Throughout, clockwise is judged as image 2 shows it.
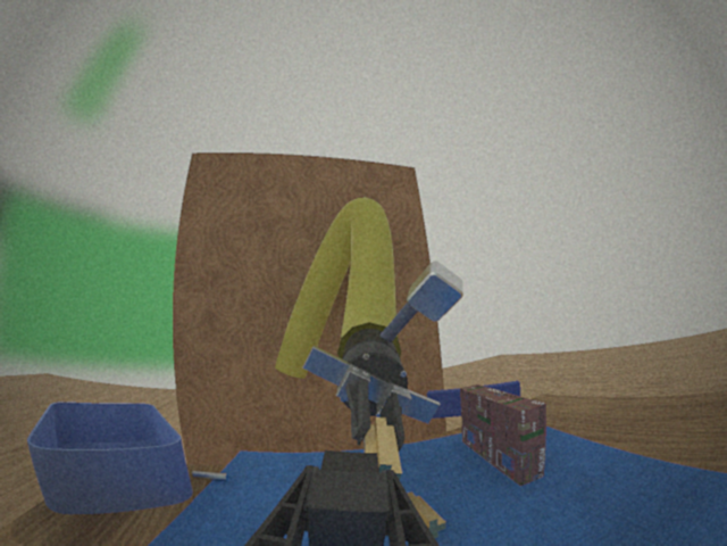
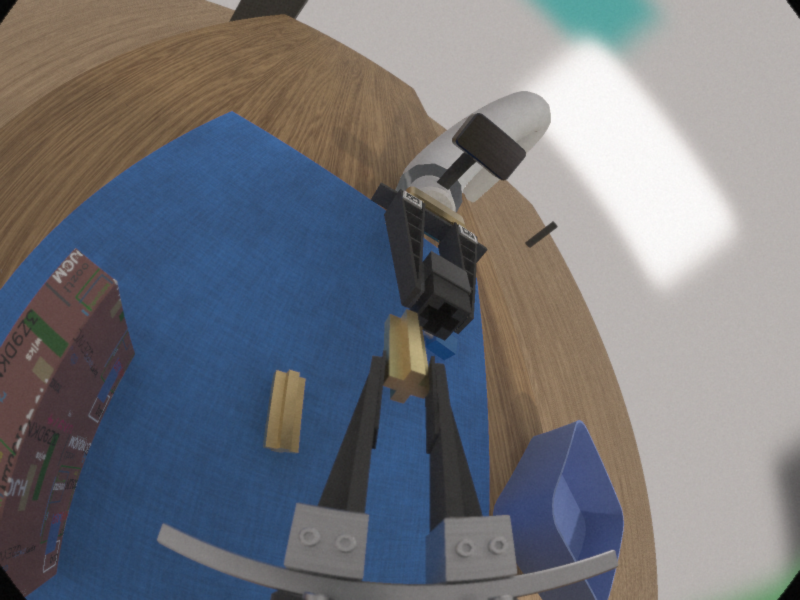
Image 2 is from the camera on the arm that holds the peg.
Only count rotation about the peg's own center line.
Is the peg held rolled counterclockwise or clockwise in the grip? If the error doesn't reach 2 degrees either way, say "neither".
Clockwise
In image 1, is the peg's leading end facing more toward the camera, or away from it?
Toward
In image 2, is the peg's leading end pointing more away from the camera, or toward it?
Away
